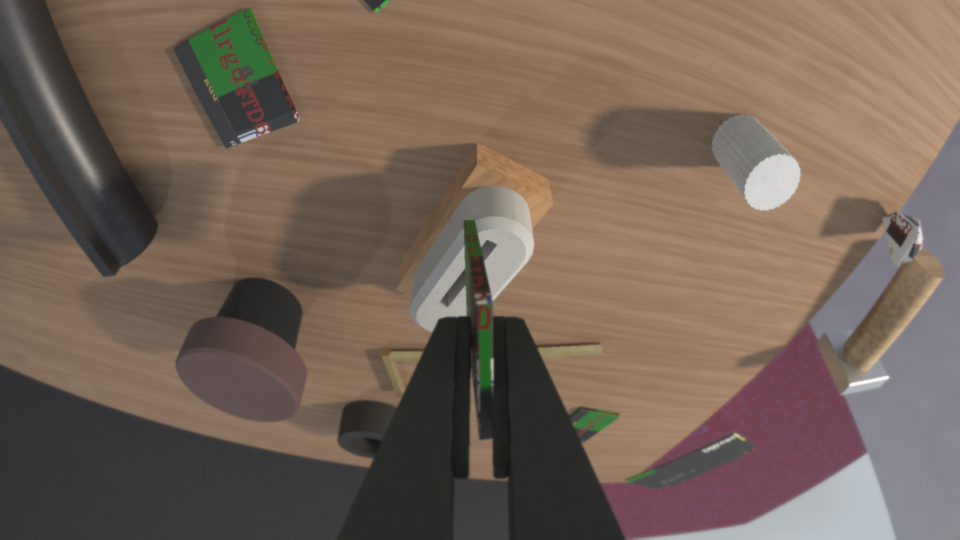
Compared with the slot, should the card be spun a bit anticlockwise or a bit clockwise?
clockwise
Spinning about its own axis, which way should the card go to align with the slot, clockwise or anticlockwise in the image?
It should go clockwise.
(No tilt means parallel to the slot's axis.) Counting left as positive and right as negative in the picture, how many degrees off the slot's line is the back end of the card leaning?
-4°
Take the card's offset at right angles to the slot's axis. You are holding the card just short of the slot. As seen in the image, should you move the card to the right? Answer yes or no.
No
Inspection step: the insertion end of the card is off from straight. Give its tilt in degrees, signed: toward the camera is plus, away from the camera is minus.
-20°
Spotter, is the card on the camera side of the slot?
Yes
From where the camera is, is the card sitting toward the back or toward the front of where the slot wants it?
front
